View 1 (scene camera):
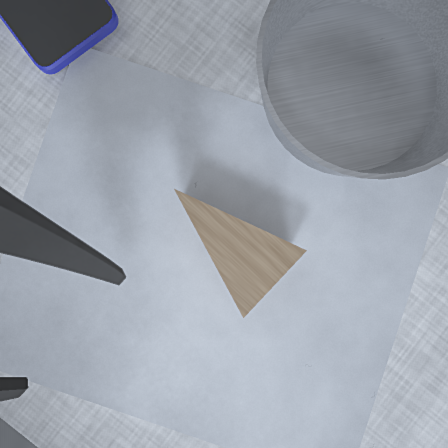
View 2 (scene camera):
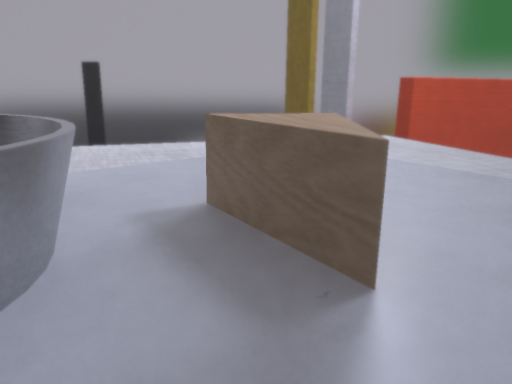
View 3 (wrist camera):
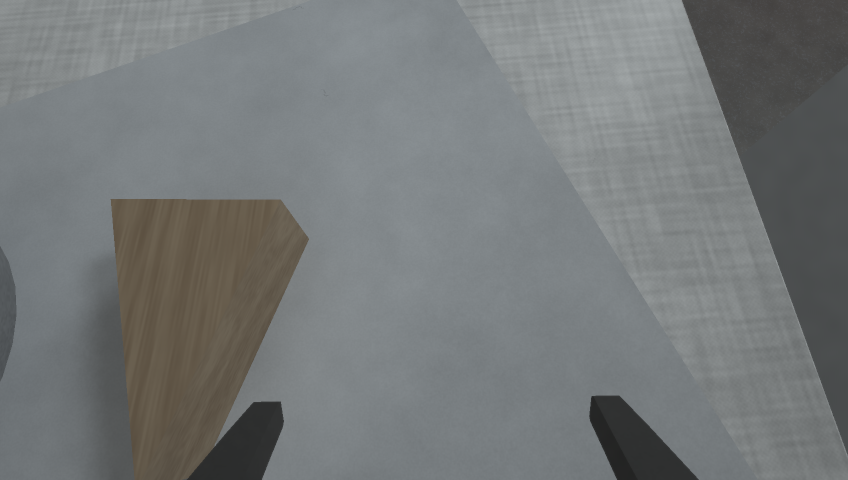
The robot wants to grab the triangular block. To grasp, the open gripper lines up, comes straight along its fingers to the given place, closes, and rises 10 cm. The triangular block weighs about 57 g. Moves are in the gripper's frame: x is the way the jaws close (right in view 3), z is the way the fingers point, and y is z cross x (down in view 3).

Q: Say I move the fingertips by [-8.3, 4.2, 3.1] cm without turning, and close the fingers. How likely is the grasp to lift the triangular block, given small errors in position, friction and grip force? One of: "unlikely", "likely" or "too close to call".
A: likely

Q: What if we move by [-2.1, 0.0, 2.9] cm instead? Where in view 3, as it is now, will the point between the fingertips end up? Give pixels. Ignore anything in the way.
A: [354, 336]

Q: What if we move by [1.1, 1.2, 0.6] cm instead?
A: [485, 431]
